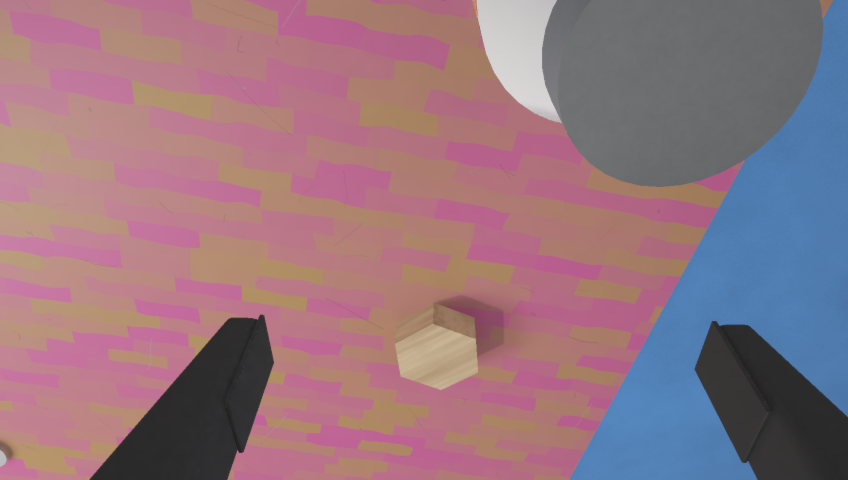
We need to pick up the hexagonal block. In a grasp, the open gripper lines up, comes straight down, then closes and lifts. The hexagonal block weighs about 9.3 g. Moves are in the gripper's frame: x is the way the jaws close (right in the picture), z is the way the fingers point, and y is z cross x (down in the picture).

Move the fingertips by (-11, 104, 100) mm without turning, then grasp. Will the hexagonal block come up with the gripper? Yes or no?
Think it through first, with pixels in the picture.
Open fingertips: (337, 354) and (532, 357)
Their height above the table: 8 mm
Way in: clear.
The fingers overlap it by 6 mm from their tips.
Width at the pads: 36 mm
Once gripped, the pads press on it head-on.
Weight: about 9.3 g
Center of mass: (437, 347), 4 mm horizontally from the middle of where it's gripped
The pads can hold that.
Answer: Yes

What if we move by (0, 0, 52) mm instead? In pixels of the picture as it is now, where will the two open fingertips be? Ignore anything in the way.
(315, 213) and (631, 217)

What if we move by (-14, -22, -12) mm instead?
(152, 292) and (682, 299)

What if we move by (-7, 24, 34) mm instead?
(288, 317) and (605, 322)

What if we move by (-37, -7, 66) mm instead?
(200, 168) and (498, 170)

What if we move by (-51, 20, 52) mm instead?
(160, 267) and (450, 270)

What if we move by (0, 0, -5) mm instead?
(264, 356) and (713, 363)

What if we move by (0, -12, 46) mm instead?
(306, 187) and (646, 189)
